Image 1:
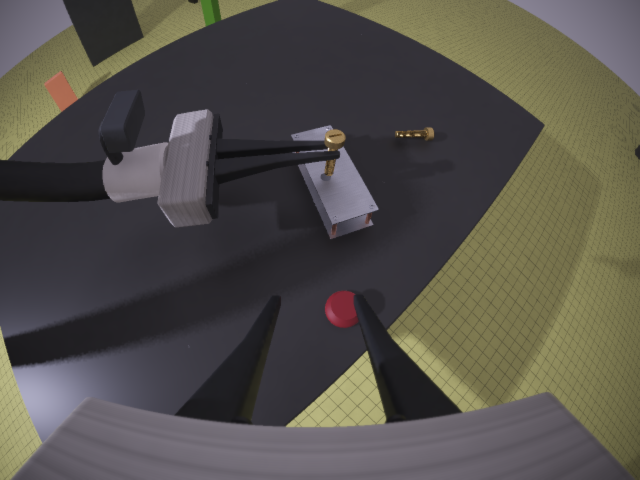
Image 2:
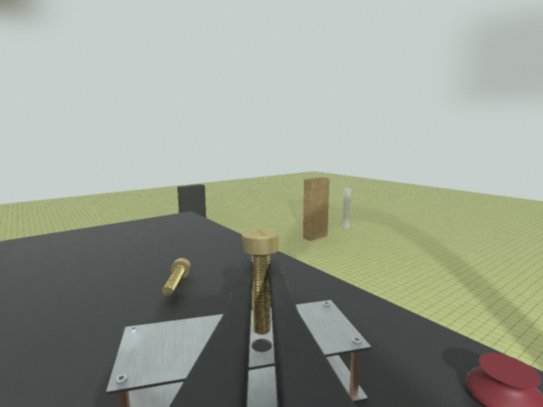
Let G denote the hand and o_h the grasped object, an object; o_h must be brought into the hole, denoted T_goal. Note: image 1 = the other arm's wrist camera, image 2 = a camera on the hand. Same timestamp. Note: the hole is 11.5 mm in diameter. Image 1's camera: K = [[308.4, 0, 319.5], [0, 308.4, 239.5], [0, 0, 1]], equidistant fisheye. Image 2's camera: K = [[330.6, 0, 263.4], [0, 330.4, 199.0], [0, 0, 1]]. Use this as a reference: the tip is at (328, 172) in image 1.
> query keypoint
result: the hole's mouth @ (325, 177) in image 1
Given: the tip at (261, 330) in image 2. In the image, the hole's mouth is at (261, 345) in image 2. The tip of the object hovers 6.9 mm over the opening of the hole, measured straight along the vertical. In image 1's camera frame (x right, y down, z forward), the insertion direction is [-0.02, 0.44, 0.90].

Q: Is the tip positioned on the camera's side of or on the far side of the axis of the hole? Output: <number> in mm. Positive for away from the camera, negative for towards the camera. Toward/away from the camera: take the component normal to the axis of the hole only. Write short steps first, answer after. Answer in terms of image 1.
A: Image 1: tip at (328, 172), hole at (325, 177)
Image 2: tip at (261, 330), hole at (261, 345)
Let g be the gap along the axis, d the offset away from image 1's camera, and s the offset to the right in image 1
s ≈ 2.9 mm
In image 1 it looks 4.7 mm out along the axis: 0.62 g + 0.79 d - 0.01 s = 4.7
In image 2 it looks 0.0 mm across the axis (right is positive): -0.98 d + 0.21 s = 0.0
Solving: g = 6.8 mm, d = 0.6 mm
Answer: 0.6
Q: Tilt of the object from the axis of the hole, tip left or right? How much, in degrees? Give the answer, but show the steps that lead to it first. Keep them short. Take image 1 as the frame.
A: Tip at (328, 172)
50 mm back along its center line: (334, 139)
If it were straight, that would be at (331, 139)
The difference has a component of 3.5 px right
At about 1.08 px/mm, that's 3.5 / 1.08 = 3.2 mm
Its upper end leans asin(3.2 / 50) = 4° that way, so its tip points left
Answer: Left, 4°
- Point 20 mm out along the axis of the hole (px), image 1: (326, 165)
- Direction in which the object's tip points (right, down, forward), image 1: [-0.09, 0.45, 0.89]
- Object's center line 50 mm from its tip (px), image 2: (260, 241)
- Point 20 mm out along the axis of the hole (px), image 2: (261, 311)
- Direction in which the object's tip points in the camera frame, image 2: [0.01, 0.99, 0.14]
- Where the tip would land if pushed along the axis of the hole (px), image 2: (261, 341)
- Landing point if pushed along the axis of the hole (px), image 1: (328, 176)
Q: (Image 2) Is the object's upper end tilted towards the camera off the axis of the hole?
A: No
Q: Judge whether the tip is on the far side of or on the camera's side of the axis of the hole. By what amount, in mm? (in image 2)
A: Far side, 3.0 mm
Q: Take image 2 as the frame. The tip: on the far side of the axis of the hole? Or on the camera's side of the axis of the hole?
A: Far side
